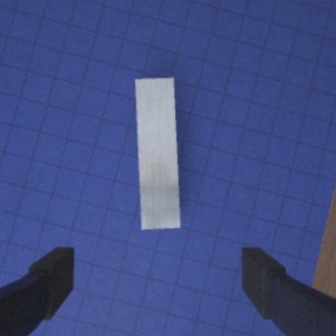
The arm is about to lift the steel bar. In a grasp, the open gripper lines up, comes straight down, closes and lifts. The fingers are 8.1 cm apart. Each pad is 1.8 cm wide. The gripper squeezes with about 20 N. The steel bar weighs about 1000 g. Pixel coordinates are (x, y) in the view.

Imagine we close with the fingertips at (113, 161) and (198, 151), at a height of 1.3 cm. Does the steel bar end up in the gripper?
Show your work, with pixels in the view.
Way in: clear.
The fingers overlap it by 1.8 cm from their tips.
Width at the pads: 3.4 cm
Once gripped, the pads press on it head-on.
Weight: about 1000 g
Center of mass: (157, 154), 0.1 cm horizontally from the middle of where it's gripped
The pads can hold that.
Answer: Yes
